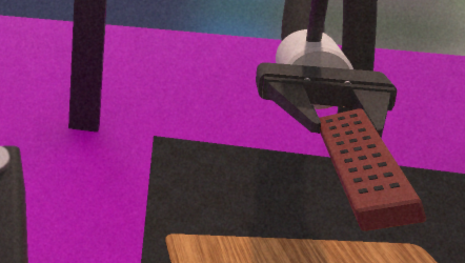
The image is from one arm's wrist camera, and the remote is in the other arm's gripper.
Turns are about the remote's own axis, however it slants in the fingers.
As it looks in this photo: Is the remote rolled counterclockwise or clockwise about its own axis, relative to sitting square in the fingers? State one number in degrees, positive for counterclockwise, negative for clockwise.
21

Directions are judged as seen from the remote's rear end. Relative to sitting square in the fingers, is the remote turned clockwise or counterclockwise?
clockwise
